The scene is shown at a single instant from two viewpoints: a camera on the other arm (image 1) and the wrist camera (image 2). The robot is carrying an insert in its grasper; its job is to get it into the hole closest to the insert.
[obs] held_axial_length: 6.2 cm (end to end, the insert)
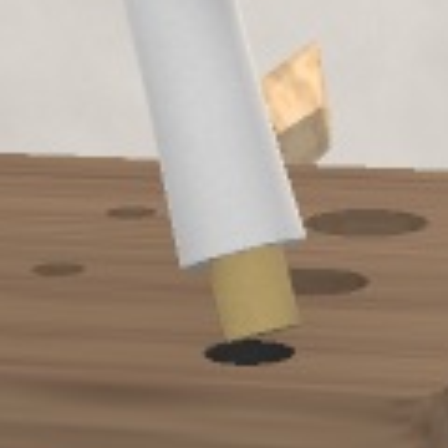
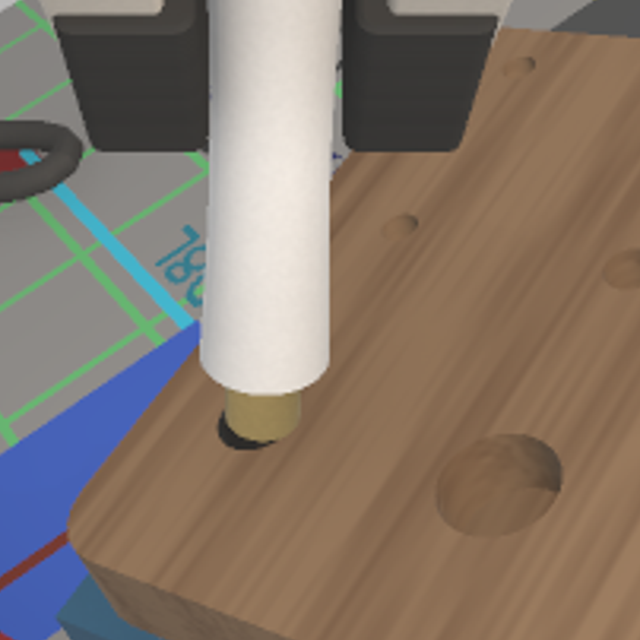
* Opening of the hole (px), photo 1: (249, 352)
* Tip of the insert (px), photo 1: (263, 333)
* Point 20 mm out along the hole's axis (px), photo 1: (246, 163)
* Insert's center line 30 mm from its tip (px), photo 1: (194, 57)
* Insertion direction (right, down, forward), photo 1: [0.01, 0.97, 0.23]
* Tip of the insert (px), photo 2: (262, 418)
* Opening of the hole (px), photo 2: (258, 416)
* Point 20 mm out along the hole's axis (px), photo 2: (189, 285)
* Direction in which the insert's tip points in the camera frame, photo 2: [-0.03, 0.86, 0.50]
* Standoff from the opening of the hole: 2 mm
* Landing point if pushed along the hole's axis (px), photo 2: (267, 427)
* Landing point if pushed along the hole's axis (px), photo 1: (263, 348)
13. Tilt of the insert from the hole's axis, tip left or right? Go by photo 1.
Right
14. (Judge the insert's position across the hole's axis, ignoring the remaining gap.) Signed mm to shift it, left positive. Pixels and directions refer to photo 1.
2 mm
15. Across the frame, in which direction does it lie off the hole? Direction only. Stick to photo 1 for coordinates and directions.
right
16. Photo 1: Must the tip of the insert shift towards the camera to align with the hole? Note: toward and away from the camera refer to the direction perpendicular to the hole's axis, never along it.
Yes
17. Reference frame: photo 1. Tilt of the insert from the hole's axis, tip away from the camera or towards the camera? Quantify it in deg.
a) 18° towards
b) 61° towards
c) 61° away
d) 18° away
a
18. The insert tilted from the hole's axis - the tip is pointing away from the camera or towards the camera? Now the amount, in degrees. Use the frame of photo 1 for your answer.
Towards, 18°
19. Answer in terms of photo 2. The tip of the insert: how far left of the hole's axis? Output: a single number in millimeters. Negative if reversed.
0
